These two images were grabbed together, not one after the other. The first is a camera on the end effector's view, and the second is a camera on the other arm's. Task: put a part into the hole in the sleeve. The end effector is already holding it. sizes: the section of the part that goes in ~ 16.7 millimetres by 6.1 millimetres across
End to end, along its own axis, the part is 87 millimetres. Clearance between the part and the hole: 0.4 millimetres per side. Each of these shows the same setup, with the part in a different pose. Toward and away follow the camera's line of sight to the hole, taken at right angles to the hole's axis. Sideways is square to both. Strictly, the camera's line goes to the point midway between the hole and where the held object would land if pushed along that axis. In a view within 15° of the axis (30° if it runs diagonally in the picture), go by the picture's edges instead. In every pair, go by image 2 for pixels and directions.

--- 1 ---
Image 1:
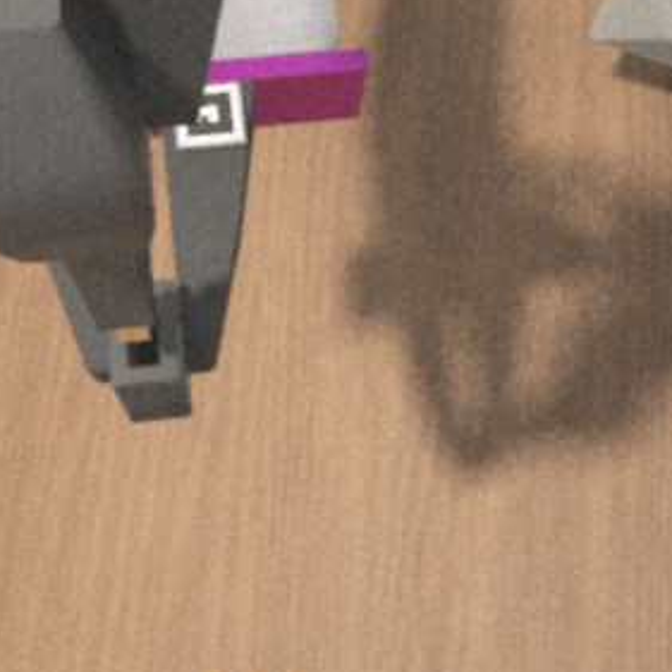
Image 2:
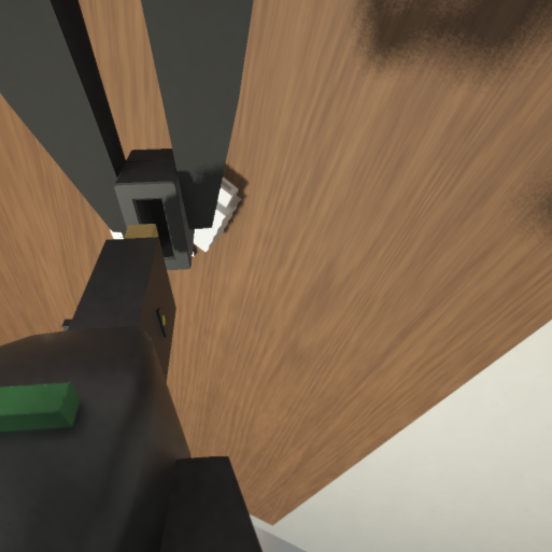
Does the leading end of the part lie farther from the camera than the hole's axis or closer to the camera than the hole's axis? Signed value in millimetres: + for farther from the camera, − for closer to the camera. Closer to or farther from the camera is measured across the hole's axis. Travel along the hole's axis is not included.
0.0
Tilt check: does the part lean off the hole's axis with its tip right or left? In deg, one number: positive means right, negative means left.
0
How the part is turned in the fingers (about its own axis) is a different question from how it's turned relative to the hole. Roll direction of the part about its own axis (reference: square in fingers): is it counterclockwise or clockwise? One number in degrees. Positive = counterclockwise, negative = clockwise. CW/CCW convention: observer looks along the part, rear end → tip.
0
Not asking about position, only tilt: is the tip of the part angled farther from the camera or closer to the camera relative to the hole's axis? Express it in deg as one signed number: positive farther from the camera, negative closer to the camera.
0
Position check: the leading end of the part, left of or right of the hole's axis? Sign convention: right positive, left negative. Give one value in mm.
0.0
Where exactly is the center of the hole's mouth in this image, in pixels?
(155, 231)

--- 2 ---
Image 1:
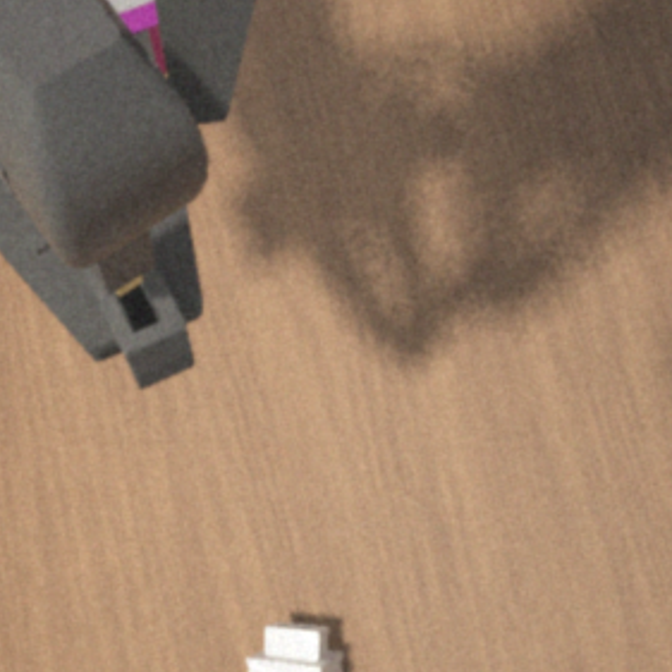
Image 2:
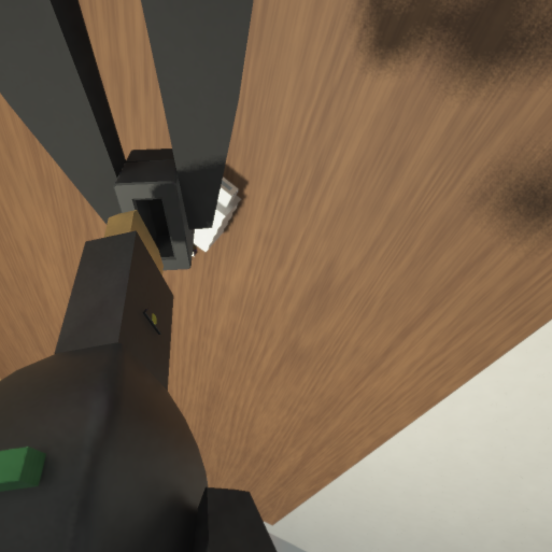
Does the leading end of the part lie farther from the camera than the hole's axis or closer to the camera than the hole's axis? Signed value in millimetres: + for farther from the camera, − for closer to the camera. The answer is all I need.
-3.0
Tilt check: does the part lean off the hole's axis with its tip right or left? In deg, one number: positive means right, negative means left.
-5
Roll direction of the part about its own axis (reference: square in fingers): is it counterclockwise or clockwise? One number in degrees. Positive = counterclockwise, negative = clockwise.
30
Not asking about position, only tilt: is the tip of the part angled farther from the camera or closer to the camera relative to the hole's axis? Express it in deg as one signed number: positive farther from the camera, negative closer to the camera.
-8
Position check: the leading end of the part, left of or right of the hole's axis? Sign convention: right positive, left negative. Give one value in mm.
-3.7
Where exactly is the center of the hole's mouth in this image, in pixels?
(155, 231)

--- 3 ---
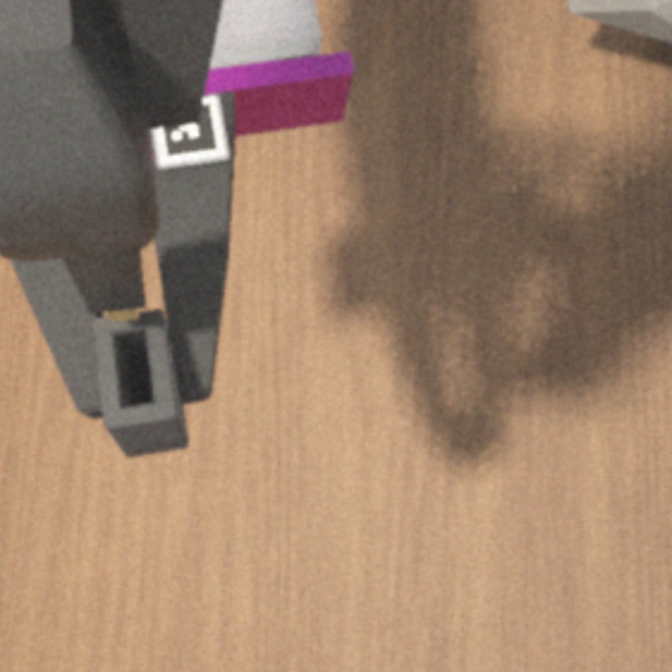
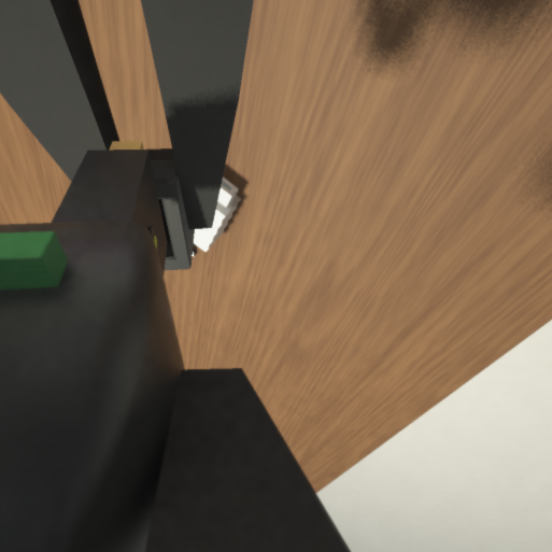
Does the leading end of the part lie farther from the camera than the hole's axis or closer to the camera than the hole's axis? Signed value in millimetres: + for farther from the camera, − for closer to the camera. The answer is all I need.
-14.7
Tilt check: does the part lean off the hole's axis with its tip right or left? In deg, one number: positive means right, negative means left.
-3
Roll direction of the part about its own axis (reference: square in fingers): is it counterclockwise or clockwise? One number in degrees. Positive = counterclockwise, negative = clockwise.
1
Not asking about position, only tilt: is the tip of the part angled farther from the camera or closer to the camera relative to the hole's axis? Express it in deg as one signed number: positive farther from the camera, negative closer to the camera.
-2
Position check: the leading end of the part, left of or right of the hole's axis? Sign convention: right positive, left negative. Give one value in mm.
-7.9
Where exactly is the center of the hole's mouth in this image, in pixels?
(155, 231)

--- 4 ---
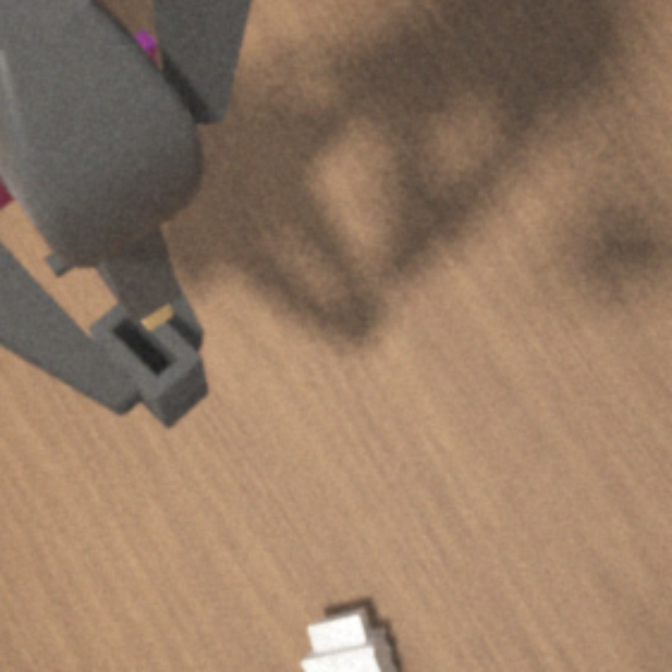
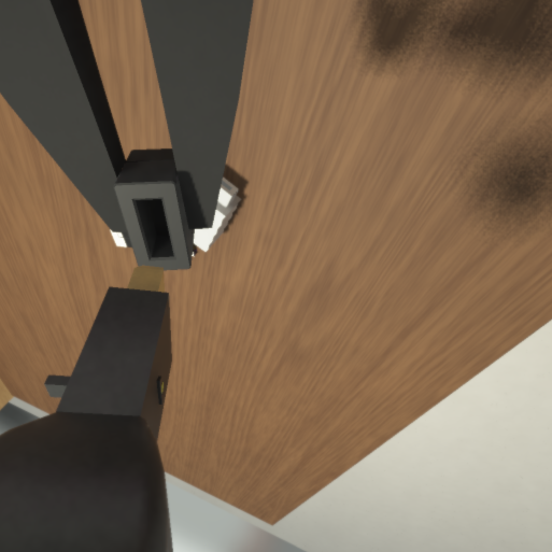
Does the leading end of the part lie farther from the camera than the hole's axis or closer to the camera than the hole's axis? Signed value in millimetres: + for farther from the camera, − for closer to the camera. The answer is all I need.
1.7
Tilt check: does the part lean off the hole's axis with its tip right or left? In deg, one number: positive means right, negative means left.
2
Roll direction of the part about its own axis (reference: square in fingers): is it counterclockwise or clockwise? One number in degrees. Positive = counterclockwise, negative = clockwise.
29
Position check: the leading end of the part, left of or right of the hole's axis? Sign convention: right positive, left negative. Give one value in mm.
2.9
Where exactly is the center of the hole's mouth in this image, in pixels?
(155, 231)

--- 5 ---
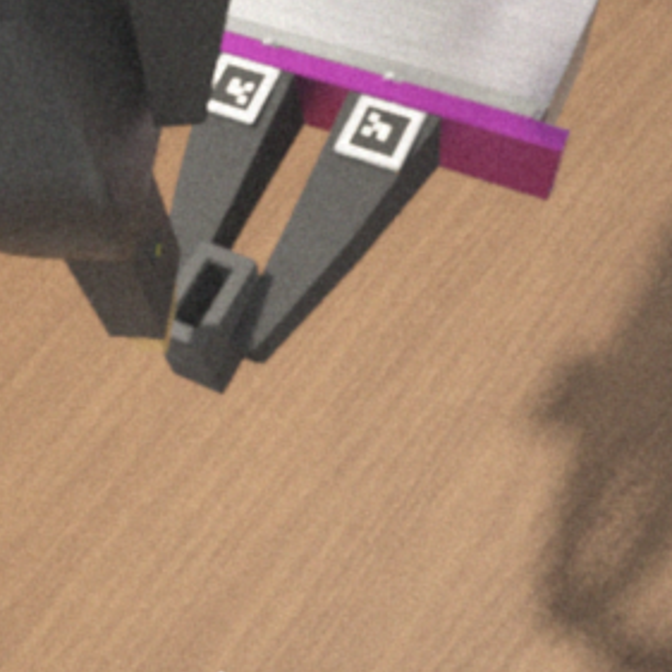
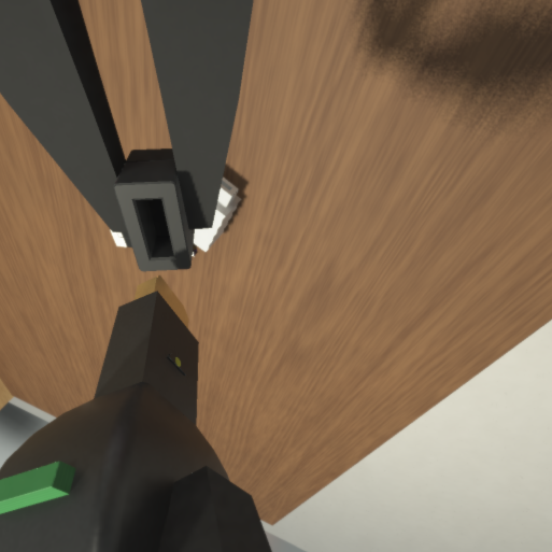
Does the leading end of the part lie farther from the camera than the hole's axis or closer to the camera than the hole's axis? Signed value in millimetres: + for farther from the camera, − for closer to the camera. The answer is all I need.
13.9
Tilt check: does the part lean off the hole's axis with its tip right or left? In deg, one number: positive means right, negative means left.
-1
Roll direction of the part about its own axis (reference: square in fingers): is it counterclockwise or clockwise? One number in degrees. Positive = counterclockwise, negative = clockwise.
-13
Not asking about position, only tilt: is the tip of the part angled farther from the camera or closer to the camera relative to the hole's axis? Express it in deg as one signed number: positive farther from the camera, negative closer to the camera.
1
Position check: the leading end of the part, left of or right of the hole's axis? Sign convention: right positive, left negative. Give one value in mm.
6.1
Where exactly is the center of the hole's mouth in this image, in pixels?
(155, 231)
